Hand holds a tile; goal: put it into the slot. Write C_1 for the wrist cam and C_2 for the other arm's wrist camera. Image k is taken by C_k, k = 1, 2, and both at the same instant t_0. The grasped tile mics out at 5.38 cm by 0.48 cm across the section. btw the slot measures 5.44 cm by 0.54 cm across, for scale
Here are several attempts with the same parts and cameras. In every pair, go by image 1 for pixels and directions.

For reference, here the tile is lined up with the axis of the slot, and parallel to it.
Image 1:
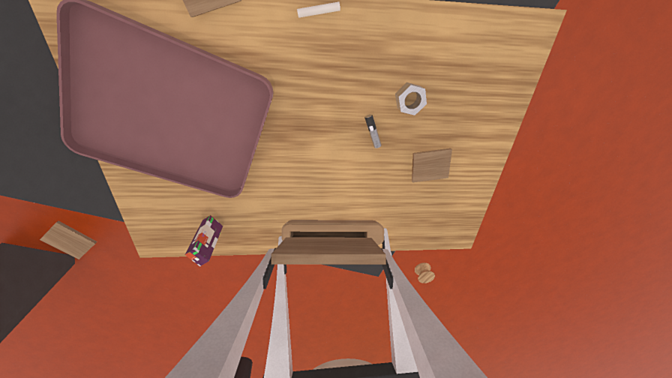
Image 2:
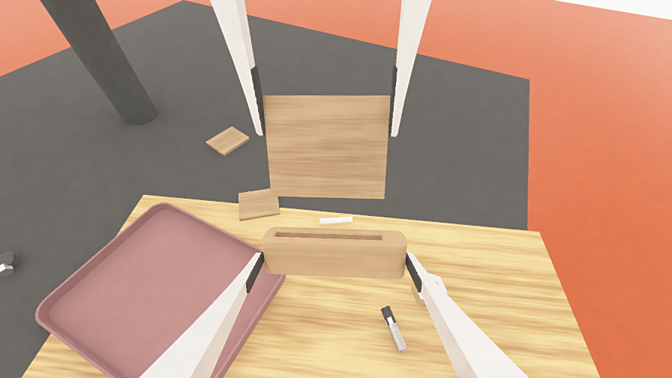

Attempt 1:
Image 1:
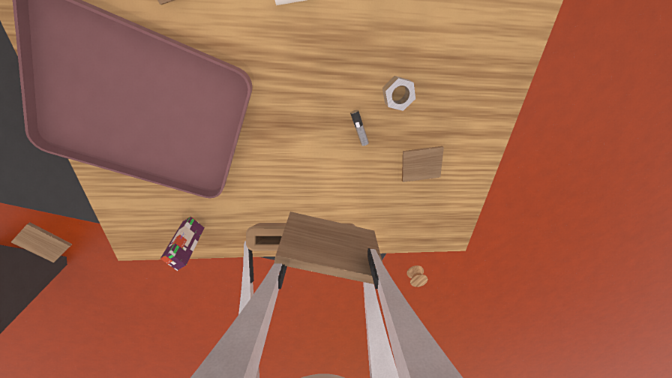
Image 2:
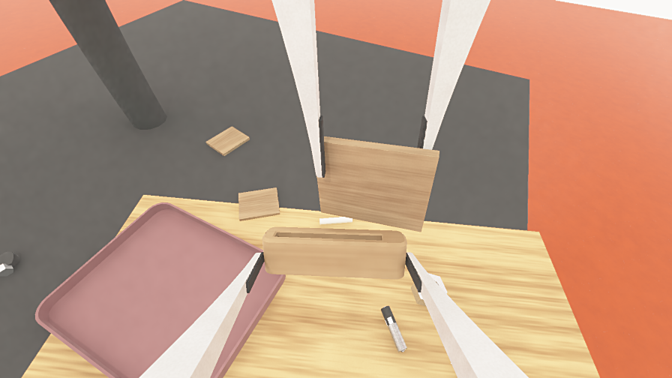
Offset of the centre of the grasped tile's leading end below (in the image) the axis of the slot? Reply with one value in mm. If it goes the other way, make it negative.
-11

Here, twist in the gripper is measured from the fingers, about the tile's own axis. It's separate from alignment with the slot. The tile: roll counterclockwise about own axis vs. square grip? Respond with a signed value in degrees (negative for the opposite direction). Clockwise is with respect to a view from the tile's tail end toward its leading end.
-14

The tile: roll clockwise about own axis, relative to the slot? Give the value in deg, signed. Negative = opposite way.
14
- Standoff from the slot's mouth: 5 mm
